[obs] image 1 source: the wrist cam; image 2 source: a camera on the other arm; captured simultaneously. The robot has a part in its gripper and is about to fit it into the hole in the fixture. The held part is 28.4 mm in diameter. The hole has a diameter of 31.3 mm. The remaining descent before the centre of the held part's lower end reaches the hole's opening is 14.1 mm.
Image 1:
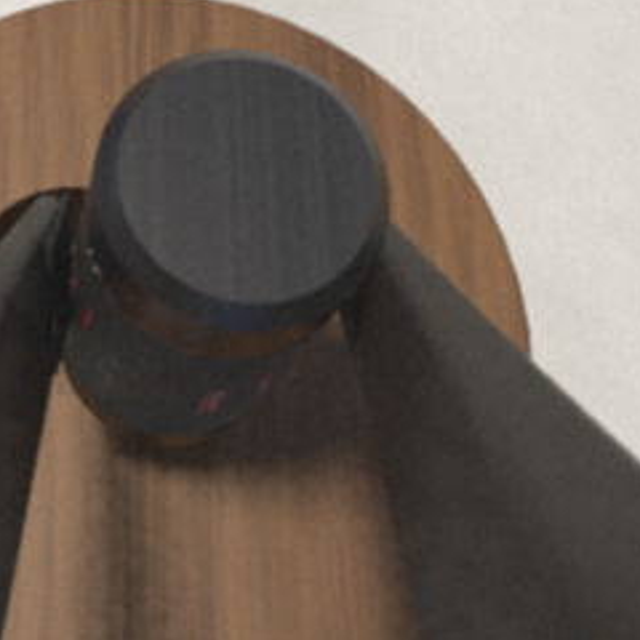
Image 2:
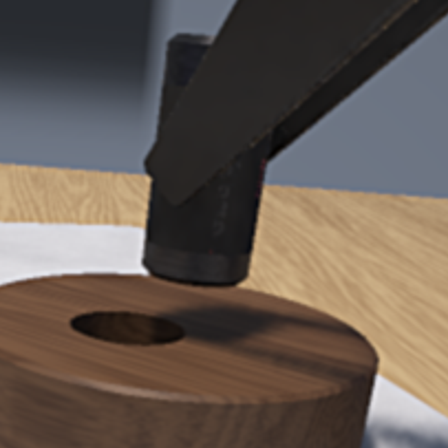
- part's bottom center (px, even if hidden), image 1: (164, 339)
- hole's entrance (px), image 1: (71, 286)
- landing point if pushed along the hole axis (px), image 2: (187, 328)

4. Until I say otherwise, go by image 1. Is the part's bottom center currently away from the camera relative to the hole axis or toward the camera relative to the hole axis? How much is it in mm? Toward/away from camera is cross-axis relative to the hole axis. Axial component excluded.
toward, 8 mm

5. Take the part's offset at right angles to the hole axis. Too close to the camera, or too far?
Too close.
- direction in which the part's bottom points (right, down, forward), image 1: [-0.15, 0.46, 0.87]

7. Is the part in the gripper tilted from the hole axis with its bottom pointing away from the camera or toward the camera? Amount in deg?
toward, 0.7 degrees
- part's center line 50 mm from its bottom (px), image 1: (232, 204)
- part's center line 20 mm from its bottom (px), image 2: (204, 199)
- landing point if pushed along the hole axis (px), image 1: (155, 364)
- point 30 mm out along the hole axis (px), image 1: (79, 216)

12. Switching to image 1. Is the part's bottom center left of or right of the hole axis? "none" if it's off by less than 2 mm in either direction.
right
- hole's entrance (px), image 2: (128, 327)

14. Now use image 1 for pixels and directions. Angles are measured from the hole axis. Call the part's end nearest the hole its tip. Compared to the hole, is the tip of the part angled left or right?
Left.
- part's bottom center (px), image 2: (193, 277)
